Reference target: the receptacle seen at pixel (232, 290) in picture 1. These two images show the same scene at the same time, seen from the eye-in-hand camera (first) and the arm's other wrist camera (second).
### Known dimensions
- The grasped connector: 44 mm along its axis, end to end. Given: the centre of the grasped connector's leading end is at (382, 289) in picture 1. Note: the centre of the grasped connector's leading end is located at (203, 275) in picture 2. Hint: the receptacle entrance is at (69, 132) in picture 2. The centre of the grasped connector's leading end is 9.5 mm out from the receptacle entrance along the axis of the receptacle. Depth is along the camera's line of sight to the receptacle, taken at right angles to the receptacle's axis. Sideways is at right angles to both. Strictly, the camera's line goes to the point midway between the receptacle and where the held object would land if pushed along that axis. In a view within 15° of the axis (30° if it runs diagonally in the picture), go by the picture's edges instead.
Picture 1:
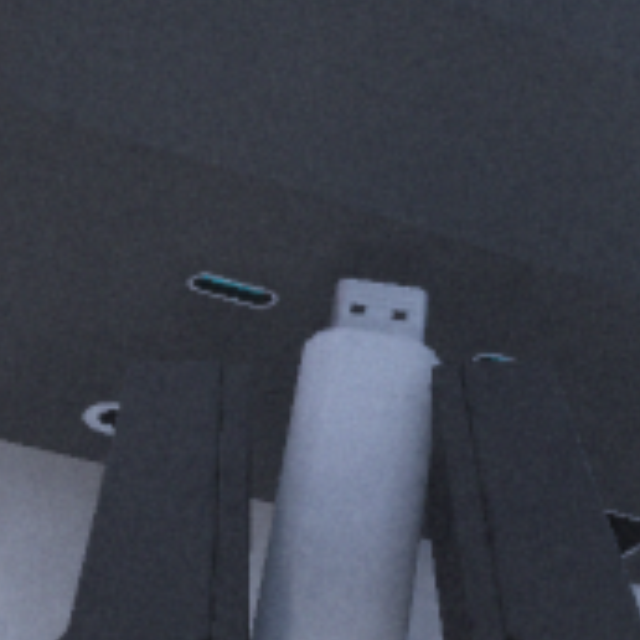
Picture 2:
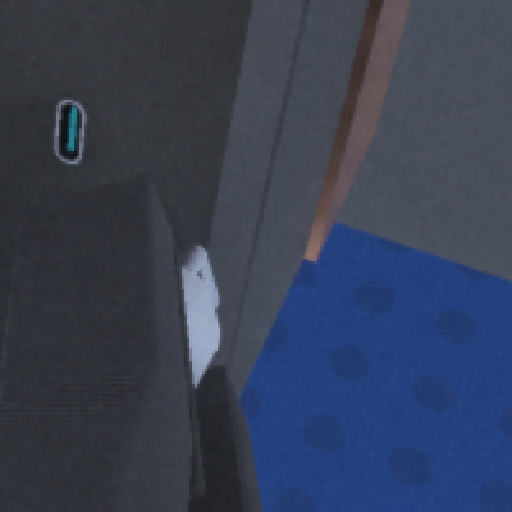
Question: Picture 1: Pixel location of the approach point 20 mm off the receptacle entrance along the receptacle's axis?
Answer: (221, 472)
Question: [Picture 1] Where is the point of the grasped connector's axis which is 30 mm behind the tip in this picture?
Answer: (334, 602)
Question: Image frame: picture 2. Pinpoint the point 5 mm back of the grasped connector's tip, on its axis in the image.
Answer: (188, 299)
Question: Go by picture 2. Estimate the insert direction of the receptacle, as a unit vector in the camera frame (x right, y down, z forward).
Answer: [0.40, -0.57, 0.72]
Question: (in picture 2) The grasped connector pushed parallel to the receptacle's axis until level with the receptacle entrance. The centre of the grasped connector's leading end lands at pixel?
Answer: (230, 224)
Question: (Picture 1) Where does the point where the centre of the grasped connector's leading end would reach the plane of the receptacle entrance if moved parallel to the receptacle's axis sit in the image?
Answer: (382, 201)
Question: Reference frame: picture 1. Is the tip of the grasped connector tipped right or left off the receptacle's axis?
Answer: Right
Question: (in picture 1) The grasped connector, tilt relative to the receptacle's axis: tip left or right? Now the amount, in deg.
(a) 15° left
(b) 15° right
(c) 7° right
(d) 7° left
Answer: c
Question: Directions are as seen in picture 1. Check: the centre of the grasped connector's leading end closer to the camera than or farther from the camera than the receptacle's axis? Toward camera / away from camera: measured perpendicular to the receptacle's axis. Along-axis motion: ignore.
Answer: Closer
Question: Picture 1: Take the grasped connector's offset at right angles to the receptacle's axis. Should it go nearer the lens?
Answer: No
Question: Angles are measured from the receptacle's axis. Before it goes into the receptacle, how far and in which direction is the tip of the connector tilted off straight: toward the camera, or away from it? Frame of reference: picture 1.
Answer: 3° away from the camera
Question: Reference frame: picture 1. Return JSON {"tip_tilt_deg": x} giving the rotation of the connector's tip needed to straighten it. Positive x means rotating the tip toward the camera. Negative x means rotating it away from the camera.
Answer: {"tip_tilt_deg": 3}
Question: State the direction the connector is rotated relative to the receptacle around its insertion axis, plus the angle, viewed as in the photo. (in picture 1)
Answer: counterclockwise, 25°
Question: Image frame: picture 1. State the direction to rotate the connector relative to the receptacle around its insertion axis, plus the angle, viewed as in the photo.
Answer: clockwise, 25°
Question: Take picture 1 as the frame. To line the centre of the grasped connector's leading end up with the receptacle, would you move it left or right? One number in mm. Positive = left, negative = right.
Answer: 14
